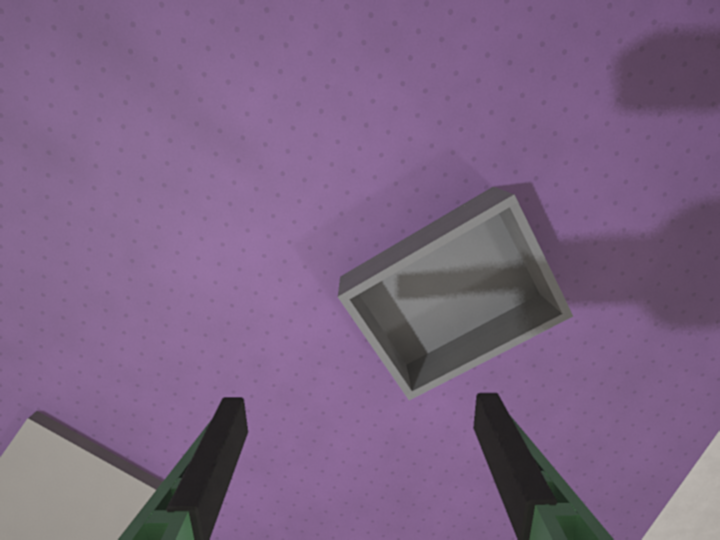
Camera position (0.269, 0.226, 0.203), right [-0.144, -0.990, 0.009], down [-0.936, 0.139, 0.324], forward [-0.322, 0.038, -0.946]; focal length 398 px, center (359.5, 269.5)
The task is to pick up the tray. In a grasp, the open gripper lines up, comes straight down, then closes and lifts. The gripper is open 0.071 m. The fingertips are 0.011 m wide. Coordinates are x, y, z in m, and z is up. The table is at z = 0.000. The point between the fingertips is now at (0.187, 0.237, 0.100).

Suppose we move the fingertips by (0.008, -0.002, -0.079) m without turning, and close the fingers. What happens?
It's held firmly, and lifts cleanly.
